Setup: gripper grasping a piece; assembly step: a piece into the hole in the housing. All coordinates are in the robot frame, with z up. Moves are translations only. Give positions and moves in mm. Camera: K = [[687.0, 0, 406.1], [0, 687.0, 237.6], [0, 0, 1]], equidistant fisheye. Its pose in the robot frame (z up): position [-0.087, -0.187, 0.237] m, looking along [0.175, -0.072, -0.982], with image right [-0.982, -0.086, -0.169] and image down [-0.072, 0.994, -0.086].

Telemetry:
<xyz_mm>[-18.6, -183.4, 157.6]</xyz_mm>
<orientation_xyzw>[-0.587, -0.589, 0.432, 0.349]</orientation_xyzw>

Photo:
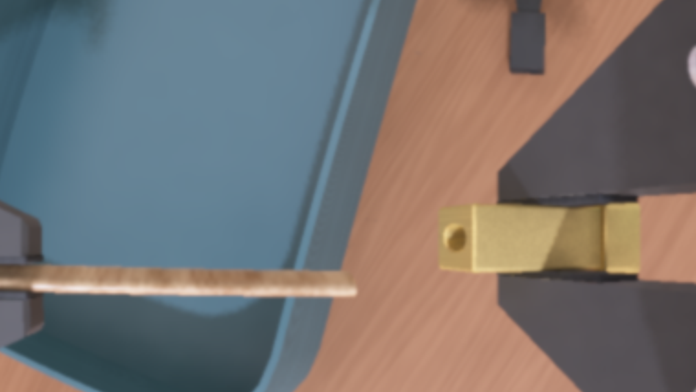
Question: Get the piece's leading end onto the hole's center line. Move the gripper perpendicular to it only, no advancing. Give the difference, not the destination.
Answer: [0.5, -7.1, 0.6]
